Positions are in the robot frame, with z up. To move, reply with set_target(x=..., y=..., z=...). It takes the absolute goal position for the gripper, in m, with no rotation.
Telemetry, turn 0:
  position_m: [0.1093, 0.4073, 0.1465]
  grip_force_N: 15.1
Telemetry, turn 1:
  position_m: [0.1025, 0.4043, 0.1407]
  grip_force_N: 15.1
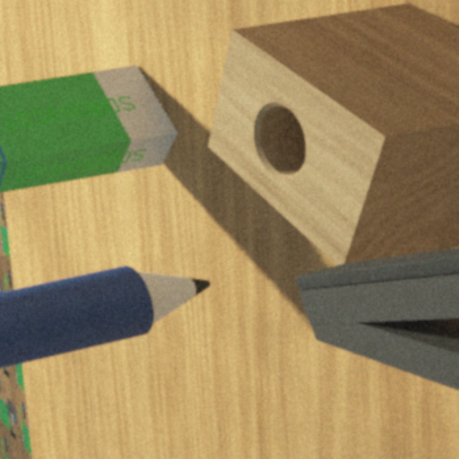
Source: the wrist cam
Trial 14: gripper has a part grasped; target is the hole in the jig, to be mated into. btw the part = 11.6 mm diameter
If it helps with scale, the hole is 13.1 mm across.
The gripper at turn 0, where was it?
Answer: [0.1093, 0.4073, 0.1465]
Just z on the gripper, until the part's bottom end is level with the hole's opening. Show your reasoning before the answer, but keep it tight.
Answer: Now at [0.1025, 0.4043, 0.1407]
Move by [0.0000, 0.0000, -0.0247]
x: 0.1025 + 0.0000 = 0.1025
y: 0.4043 + 0.0000 = 0.4043
z: 0.1407 - 0.0247 = 0.1160
Answer: set_target(x=0.1025, y=0.4043, z=0.1160)
